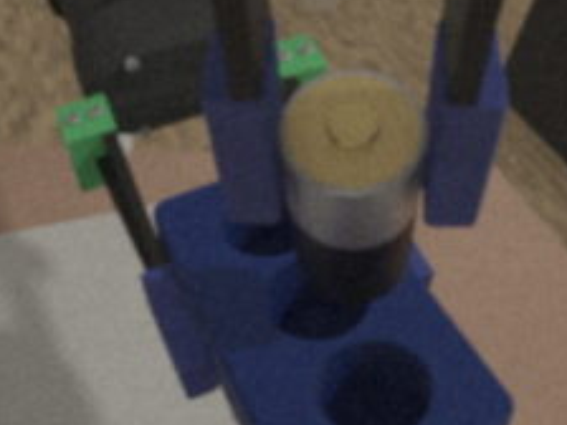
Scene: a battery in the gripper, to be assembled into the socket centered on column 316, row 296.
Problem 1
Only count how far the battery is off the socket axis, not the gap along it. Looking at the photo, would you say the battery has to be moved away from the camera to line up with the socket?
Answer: Yes

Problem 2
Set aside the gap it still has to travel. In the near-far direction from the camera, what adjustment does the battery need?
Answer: Move it farther from the camera.

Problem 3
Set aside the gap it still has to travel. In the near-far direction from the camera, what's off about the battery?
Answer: It's too near the camera.

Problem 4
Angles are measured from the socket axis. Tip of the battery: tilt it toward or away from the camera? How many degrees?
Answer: Toward, 16.6°

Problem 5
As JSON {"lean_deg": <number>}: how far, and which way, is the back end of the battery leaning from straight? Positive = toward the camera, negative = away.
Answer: {"lean_deg": 16.6}

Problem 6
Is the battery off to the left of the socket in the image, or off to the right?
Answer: It's off to the right.

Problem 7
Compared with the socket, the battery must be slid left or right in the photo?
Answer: Left
